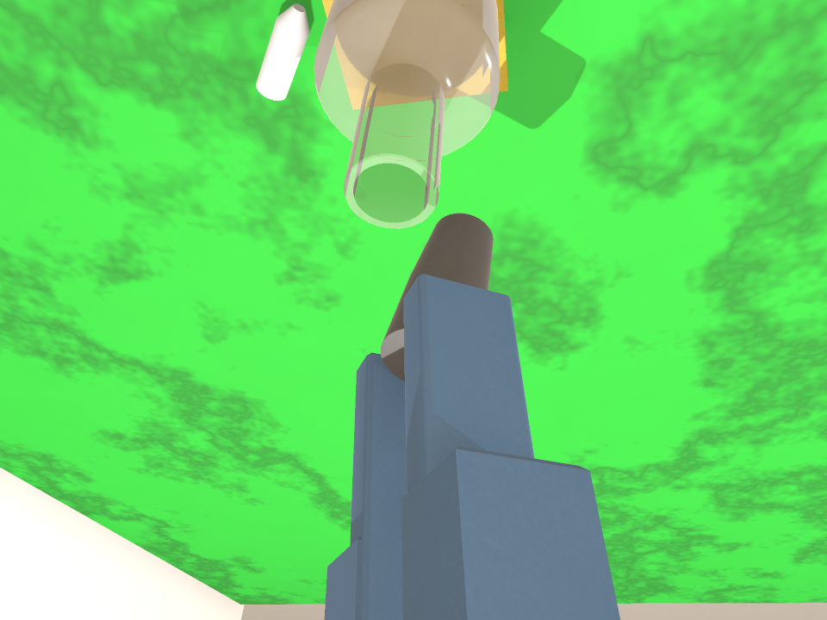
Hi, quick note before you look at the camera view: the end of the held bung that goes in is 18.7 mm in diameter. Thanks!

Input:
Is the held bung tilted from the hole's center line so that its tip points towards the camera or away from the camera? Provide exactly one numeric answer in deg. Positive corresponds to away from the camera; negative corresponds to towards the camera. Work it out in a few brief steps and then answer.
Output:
Tip at (463, 238)
10 mm back along its center line: (455, 263)
If it were straight, that would be at (462, 266)
The difference has a component of 1.9 px towards the camera
At about 2.89 px/mm, that's 1.9 / 2.89 = 0.7 mm
Its rear end leans asin(0.7 / 10) = 4° that way, so its tip points away from the camera
Answer: 4
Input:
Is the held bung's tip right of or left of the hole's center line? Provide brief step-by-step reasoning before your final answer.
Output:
Tip at (463, 238), hole at (390, 194)
Gap along the axis ≈ 7.8 mm
Pushed straight in, it lands at (463, 217)
Its miss has a component of 74.4 px right
Scale that way ≈ 3.9 px/mm
Offset = 74.4 / 3.9 = 19.1 mm
Answer: right
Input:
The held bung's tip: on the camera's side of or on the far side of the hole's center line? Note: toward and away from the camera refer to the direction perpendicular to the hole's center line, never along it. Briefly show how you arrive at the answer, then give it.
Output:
Tip at (463, 238), hole at (390, 194)
Gap along the axis ≈ 7.8 mm
Pushed straight in, it lands at (463, 217)
Its miss has a component of 16.8 px away from the camera
Scale that way ≈ 2.99 px/mm
Offset = 16.8 / 2.99 = 5.6 mm
Answer: far side
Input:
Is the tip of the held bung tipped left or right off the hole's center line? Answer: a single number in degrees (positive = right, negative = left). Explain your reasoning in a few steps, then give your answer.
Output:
Tip at (463, 238)
10 mm back along its center line: (455, 263)
If it were straight, that would be at (462, 266)
The difference has a component of 7.3 px left
At about 4.15 px/mm, that's 7.3 / 4.15 = 1.8 mm
Its rear end leans asin(1.8 / 10) = 10° that way, so its tip points right
Answer: 10
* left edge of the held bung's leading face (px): (433, 232)
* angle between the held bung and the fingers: 17°
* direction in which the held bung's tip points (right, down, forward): [0.24, -0.70, 0.67]
